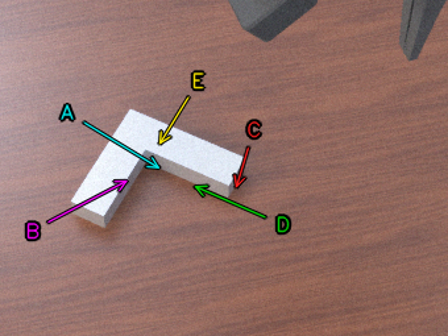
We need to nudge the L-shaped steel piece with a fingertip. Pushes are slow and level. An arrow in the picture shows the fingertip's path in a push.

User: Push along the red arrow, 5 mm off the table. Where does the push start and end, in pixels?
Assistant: From [248, 147] to [236, 186]

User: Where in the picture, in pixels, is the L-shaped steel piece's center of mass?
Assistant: [151, 164]

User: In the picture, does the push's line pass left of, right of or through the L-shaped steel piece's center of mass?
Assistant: Right of it

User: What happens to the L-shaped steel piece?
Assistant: It slides, and turns clockwise by about 15° (seen from above).
